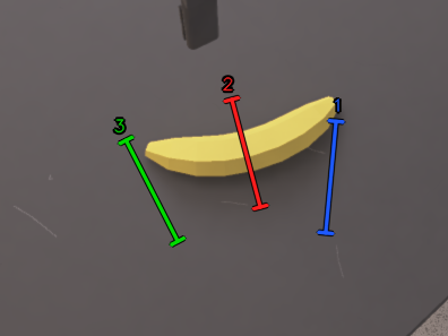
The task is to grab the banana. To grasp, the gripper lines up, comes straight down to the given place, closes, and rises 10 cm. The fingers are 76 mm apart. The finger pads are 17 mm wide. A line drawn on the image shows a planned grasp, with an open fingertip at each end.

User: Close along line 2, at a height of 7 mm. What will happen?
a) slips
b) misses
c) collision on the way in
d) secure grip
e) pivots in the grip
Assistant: d
